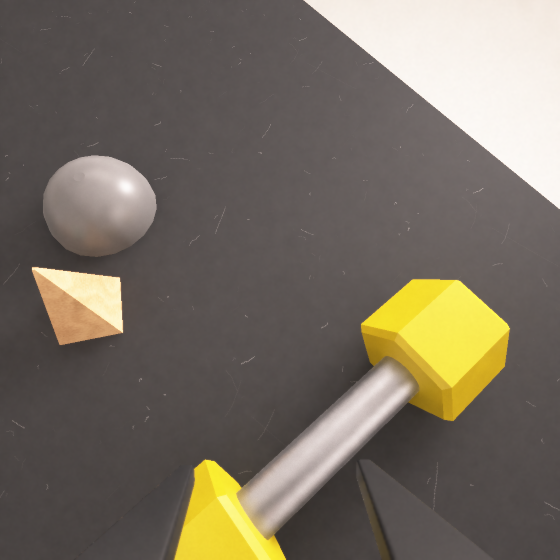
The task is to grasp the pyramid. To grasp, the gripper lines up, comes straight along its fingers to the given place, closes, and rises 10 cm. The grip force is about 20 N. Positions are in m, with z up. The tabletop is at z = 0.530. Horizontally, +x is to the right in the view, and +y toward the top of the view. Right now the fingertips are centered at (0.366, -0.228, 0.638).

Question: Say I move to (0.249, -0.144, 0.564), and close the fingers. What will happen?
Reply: It's held firmly, and lifts cleanly.

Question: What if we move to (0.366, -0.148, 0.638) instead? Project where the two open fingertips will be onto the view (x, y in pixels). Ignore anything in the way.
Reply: (213, 231) and (339, 229)

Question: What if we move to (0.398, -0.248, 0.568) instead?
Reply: (293, 510) and (398, 507)

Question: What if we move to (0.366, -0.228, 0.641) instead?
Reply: (192, 474) and (358, 469)

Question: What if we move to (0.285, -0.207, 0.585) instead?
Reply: (37, 409) and (145, 406)

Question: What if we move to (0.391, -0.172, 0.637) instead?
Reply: (280, 293) and (412, 290)

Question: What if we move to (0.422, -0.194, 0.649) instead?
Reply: (385, 349) and (539, 345)
